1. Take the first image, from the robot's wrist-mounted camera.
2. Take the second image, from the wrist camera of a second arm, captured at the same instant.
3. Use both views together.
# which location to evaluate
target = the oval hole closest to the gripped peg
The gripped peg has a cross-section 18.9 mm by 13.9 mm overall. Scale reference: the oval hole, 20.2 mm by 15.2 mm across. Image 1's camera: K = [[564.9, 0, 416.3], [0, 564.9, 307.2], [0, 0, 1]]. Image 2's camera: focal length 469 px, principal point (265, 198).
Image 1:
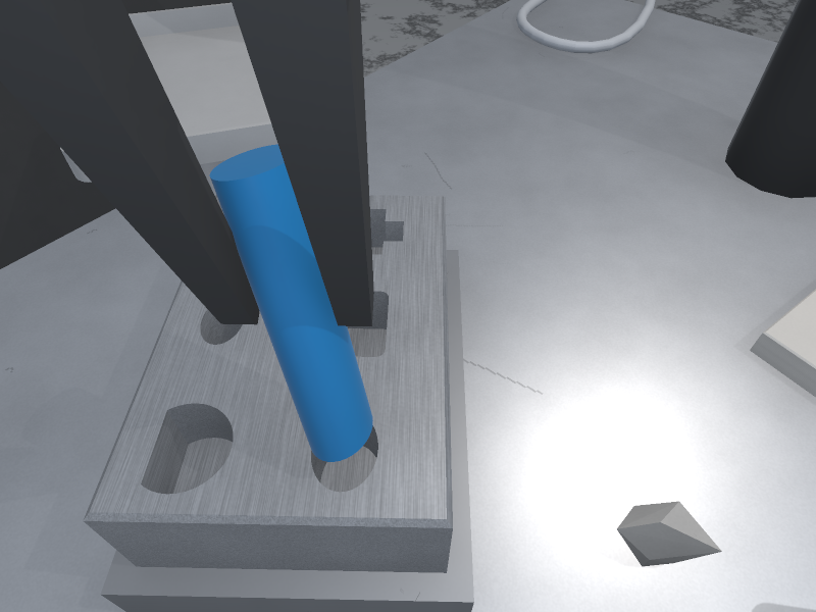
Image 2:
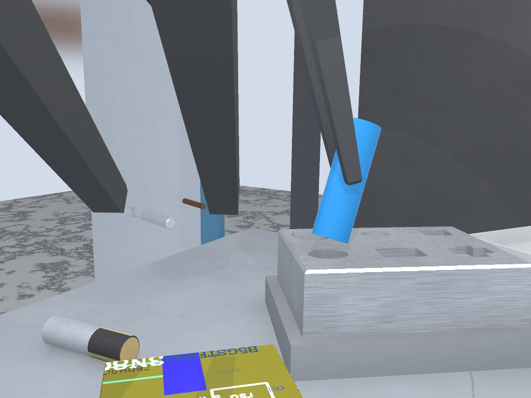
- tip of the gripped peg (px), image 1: (341, 429)
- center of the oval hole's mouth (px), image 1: (344, 449)
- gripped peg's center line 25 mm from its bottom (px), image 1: (310, 334)
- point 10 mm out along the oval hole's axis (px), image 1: (340, 426)
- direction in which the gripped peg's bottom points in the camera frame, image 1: [0.17, 0.85, 0.51]
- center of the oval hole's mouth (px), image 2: (328, 254)
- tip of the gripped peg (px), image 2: (329, 238)
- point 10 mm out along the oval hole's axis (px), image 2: (328, 234)
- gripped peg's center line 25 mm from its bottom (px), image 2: (343, 190)
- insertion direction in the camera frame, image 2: [-0.01, 0.98, 0.18]
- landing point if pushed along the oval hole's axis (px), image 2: (329, 253)
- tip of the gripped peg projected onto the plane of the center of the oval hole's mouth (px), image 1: (344, 446)
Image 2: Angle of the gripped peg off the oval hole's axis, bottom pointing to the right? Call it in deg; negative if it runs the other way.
-14
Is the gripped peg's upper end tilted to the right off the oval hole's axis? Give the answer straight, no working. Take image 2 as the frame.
yes
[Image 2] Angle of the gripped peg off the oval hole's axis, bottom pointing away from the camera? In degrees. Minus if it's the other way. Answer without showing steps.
-15
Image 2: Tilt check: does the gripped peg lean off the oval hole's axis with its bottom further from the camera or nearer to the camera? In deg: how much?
nearer, 15 deg
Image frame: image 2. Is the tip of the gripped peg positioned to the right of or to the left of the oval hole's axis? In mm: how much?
right, 0.6 mm
